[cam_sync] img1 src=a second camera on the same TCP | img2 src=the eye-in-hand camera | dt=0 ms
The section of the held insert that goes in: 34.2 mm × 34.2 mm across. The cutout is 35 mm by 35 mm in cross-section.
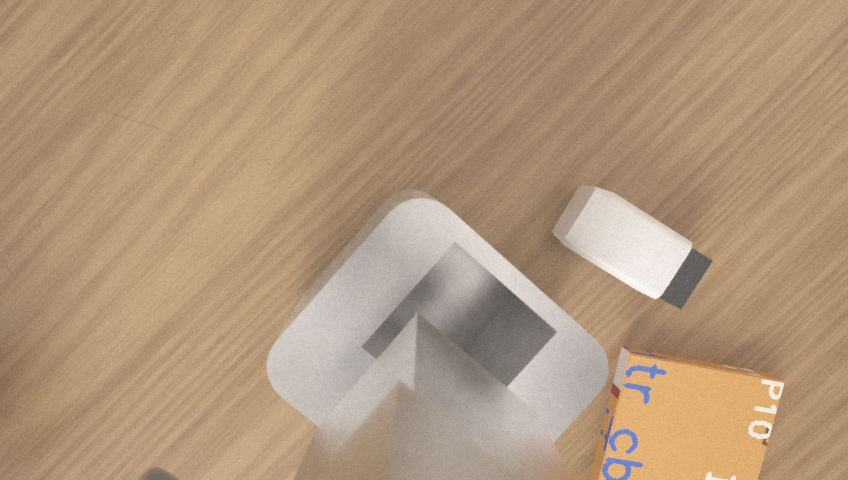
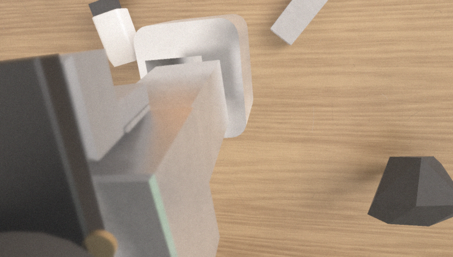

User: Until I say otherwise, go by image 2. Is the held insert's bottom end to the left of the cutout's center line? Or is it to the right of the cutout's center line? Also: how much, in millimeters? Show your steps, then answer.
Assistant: Tip at [193, 94], cutout at [177, 87]
Gap along the axis ≈ 21.1 mm
Pushed straight in, it lands at [202, 84]
Its miss has a component of 25.0 px right
Scale that way ≈ 1.61 px/mm
Offset = 25.0 / 1.61 = 15.5 mm
Answer: right, 15.5 mm
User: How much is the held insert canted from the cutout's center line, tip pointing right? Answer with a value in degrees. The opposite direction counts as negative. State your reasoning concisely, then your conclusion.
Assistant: Tip at [193, 94]
50 mm back along its center line: [163, 139]
If it were straight, that would be at [160, 129]
The difference has a component of 1.9 px right
At about 2.41 px/mm, that's 1.9 / 2.41 = 0.8 mm
Its tail end leans asin(0.8 / 50) = 1° that way, so its tip points left
Answer: -1
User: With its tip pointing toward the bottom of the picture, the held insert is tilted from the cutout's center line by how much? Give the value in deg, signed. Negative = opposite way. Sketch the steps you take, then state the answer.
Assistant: Tip at [193, 94]
50 mm back along its center line: [163, 139]
If it were straight, that would be at [160, 129]
The difference has a component of 10.1 px toward the bottom of the picture
At about 2.33 px/mm, that's 10.1 / 2.33 = 4.3 mm
Its tail end leans asin(4.3 / 50) = 5° that way, so its tip points toward the top of the picture
Answer: -5
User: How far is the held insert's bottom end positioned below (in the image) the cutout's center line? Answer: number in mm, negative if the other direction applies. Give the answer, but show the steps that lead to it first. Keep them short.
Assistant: Tip at [193, 94], cutout at [177, 87]
Gap along the axis ≈ 21.1 mm
Pushed straight in, it lands at [202, 84]
Its miss has a component of 3.5 px toward the top of the picture
Scale that way ≈ 1.63 px/mm
Offset = 3.5 / 1.63 = 2.1 mm
Answer: -2.1
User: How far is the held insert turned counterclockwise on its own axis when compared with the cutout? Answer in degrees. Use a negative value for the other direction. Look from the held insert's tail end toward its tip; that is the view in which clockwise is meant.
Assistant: +1
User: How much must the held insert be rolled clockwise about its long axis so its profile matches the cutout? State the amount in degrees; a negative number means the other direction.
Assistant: +1
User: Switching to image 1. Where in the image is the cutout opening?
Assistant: [460, 339]
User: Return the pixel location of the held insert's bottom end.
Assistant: [426, 422]
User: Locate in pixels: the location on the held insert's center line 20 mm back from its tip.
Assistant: [427, 463]
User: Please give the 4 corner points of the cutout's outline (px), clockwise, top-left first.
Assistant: [455, 241], [557, 331], [465, 433], [361, 346]
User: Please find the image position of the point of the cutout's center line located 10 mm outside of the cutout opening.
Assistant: [465, 351]
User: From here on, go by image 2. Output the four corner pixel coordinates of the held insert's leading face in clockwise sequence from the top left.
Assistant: [155, 66], [219, 59], [228, 121], [169, 125]
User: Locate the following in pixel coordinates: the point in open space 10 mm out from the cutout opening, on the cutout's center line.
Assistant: [172, 91]
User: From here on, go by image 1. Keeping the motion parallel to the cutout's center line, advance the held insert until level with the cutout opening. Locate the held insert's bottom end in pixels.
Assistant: [420, 386]
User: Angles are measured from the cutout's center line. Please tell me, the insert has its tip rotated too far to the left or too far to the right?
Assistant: Too far to the right.
